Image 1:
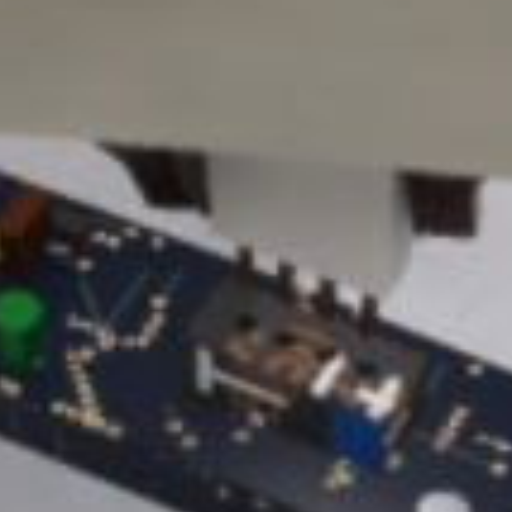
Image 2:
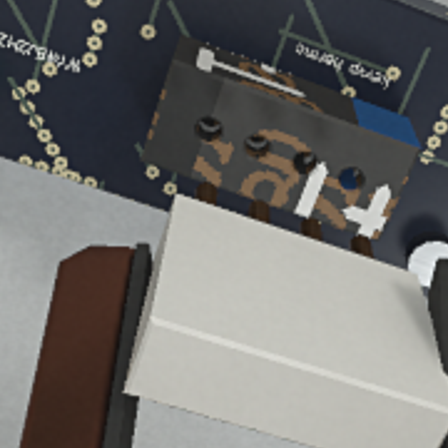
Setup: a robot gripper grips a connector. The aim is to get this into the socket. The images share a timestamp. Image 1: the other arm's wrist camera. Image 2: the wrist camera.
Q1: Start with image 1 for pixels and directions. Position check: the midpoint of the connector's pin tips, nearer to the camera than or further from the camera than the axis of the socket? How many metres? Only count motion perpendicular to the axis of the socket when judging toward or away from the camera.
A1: Nearer, 0.003 m
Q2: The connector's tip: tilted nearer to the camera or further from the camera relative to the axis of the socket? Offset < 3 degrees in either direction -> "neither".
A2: neither
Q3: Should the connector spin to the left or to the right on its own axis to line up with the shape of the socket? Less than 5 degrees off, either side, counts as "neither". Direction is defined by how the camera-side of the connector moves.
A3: neither
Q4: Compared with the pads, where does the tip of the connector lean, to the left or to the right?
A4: Left
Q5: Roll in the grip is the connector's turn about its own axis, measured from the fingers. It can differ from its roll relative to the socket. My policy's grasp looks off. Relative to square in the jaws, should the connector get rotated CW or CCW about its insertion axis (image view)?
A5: CCW
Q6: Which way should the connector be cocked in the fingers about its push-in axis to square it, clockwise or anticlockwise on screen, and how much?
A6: anticlockwise, 18°
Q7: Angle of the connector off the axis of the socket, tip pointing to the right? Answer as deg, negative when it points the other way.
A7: 0
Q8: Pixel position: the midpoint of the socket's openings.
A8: (305, 345)
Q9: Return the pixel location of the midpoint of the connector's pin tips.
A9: (306, 306)
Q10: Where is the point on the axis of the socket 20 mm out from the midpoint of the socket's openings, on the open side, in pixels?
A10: (308, 230)
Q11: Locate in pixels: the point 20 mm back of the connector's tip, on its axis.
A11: (310, 184)
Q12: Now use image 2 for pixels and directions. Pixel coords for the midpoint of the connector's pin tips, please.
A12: (284, 218)
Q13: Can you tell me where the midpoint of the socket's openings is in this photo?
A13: (280, 156)
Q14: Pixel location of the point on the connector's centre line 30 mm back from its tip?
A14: (293, 401)
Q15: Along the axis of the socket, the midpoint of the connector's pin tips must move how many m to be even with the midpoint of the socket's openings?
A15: 0.010 m
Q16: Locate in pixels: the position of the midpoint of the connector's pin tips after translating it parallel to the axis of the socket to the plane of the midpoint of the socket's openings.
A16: (282, 179)
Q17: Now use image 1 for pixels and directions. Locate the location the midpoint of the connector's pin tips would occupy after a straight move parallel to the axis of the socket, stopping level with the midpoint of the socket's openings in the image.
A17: (304, 362)
